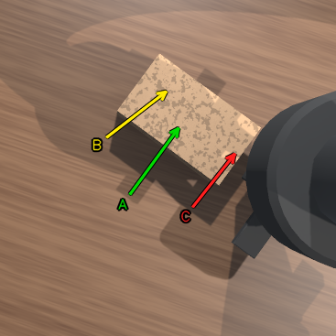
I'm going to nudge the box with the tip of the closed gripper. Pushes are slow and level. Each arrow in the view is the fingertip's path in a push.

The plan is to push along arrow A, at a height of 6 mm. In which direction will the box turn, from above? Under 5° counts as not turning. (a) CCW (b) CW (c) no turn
c
